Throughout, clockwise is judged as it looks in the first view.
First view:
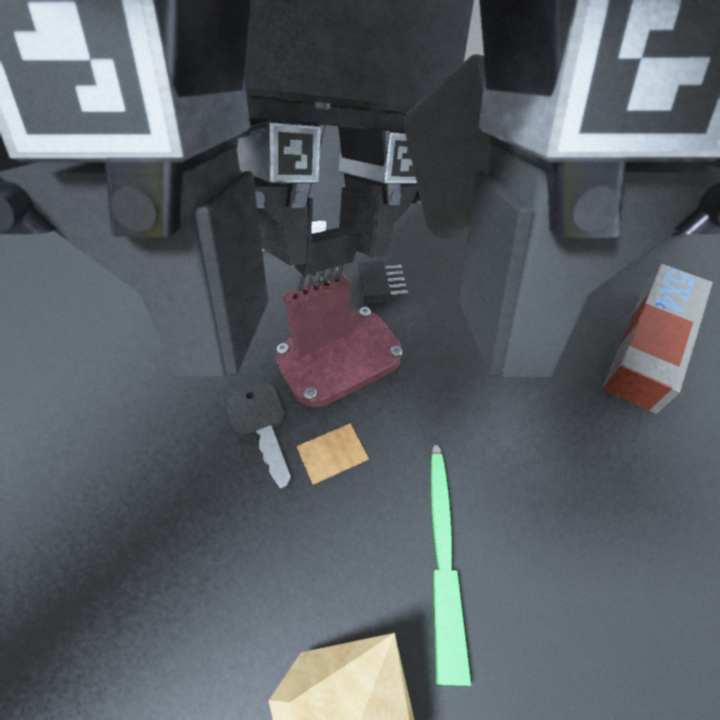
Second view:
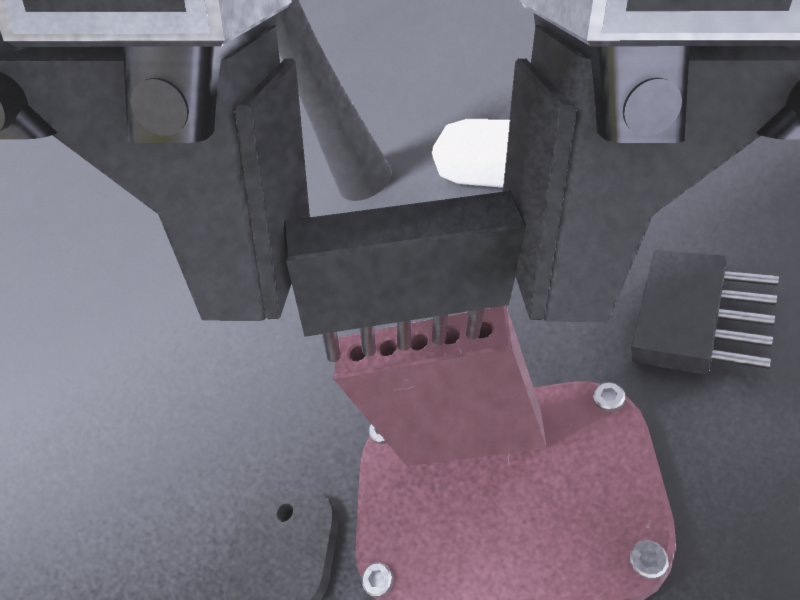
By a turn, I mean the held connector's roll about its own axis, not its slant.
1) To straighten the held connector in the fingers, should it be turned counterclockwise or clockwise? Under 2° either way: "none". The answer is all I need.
Clockwise
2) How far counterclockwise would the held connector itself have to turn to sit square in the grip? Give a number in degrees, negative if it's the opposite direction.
-11
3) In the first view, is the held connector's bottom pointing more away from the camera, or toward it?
Away
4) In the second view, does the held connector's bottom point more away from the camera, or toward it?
Away
